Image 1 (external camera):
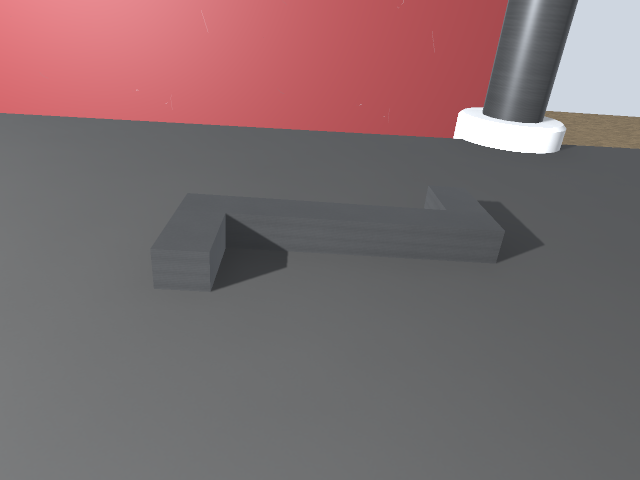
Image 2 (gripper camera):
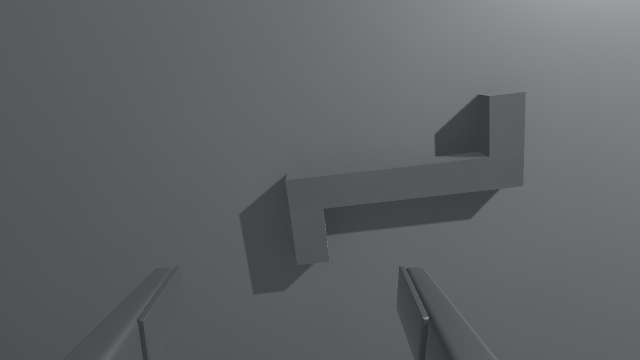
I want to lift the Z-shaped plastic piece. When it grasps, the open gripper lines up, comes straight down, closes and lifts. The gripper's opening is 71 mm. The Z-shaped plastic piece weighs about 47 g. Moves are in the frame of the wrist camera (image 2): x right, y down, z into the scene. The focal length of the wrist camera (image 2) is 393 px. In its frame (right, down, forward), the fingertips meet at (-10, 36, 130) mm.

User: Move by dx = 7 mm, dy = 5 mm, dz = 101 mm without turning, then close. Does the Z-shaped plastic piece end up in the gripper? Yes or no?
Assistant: Yes
